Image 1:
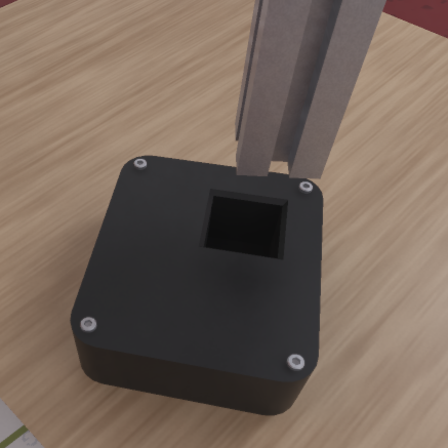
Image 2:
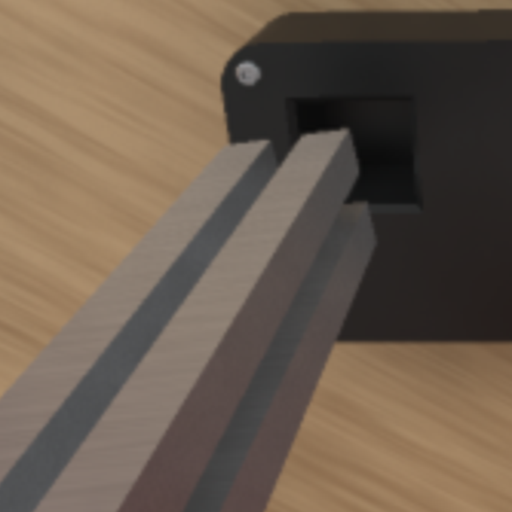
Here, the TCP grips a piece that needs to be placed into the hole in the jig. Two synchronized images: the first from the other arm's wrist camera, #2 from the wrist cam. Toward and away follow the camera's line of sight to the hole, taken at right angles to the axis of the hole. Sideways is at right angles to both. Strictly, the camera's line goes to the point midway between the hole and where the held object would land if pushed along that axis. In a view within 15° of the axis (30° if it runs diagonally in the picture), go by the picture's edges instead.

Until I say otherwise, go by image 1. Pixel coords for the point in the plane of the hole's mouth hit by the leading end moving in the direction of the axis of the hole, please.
(258, 216)

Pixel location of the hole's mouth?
(244, 222)

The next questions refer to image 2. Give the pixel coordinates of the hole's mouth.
(355, 156)

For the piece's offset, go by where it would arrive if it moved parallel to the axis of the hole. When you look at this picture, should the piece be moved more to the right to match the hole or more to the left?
right

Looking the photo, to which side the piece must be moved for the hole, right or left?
Right

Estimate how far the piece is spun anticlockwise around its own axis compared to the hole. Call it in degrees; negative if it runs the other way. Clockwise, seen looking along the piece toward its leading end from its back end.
+7.5

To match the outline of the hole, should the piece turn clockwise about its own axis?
Yes

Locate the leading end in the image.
(302, 194)

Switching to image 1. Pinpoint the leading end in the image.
(275, 149)

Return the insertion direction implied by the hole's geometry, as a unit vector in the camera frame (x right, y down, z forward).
[0.01, 0.55, 0.83]

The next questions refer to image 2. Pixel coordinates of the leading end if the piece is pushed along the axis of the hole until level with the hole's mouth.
(337, 138)

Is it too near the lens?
Yes

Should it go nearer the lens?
No

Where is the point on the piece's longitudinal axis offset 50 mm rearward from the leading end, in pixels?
(184, 382)

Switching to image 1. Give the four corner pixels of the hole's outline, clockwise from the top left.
(214, 192), (283, 202), (278, 255), (204, 243)

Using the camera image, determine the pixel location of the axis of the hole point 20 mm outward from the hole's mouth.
(257, 168)

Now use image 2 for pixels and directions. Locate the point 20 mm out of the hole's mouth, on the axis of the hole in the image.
(329, 203)

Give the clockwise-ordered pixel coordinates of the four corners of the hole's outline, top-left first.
(292, 104), (407, 103), (415, 207), (305, 207)

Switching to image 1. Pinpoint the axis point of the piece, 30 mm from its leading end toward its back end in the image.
(306, 29)
